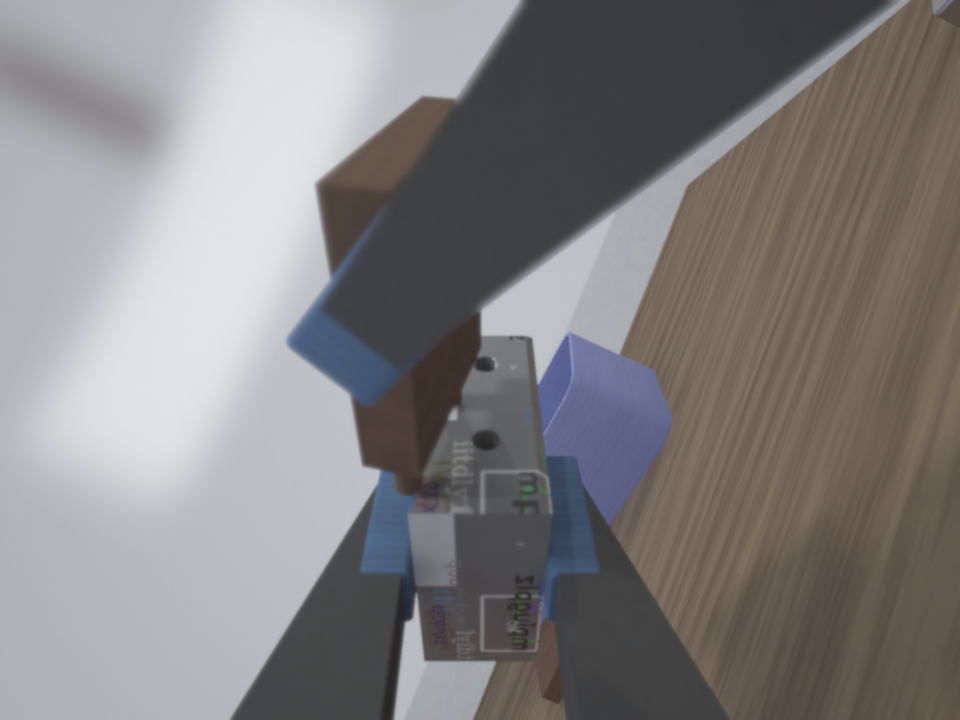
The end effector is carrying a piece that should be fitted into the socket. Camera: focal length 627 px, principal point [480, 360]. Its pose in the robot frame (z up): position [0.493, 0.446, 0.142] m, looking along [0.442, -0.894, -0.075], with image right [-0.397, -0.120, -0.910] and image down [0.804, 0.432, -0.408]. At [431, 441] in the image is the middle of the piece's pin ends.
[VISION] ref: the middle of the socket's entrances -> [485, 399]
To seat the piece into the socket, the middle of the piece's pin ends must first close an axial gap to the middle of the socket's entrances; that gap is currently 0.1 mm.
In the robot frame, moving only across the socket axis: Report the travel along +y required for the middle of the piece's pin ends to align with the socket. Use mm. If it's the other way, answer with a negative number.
-14
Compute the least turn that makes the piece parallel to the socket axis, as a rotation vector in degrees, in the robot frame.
[0, 0, 0]
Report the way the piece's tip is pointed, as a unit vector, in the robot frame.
[0.91, -0.21, -0.37]
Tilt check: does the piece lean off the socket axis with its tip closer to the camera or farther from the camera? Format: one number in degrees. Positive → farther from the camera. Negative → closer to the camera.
0
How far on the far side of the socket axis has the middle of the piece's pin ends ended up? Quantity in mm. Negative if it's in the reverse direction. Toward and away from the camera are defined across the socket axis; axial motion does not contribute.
-13
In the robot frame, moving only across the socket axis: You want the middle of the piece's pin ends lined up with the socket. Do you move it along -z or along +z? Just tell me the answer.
-z
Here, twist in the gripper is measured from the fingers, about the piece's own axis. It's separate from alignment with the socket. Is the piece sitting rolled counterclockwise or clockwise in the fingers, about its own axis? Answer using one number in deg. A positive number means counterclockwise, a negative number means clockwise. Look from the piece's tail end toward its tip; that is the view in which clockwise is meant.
0
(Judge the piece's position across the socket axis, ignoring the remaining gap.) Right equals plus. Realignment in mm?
12 mm
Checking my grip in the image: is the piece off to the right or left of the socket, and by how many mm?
Left, 12 mm
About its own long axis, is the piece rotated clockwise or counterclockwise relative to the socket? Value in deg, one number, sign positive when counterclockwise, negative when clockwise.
-16
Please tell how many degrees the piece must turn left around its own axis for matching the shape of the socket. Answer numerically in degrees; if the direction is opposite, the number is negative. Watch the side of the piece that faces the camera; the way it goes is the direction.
-16
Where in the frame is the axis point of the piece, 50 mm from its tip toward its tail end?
[415, 211]
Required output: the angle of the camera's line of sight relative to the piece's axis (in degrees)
45 degrees
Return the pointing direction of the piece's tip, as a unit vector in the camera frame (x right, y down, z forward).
[0.00, 0.79, 0.62]
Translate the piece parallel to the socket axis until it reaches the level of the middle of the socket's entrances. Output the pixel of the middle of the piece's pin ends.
[431, 441]
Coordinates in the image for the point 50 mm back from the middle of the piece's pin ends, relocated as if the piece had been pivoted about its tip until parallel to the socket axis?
[415, 211]
